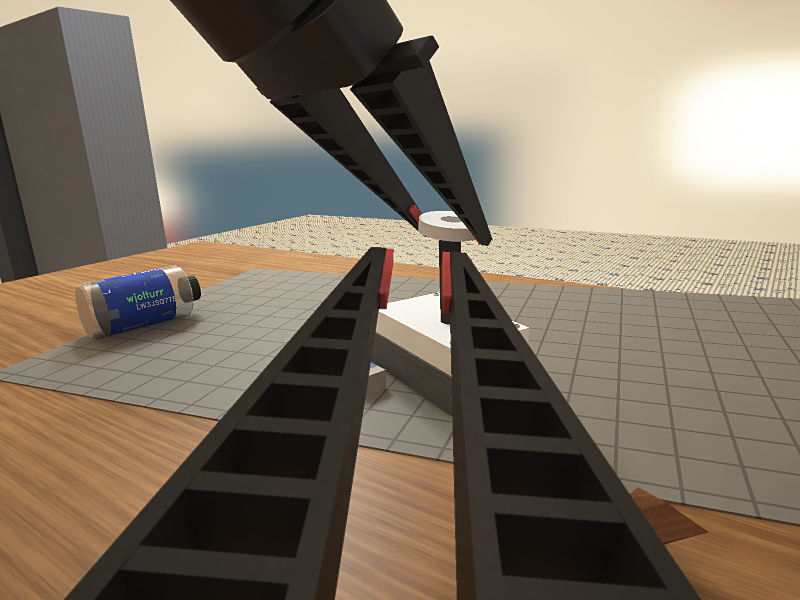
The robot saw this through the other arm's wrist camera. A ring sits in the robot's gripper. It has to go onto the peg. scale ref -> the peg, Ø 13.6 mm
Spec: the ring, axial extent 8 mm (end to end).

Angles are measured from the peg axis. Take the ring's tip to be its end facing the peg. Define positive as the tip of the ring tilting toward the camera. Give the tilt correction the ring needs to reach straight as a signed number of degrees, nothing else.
6
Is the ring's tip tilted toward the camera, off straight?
No.
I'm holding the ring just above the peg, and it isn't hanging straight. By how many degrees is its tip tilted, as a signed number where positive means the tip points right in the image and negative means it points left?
-6°
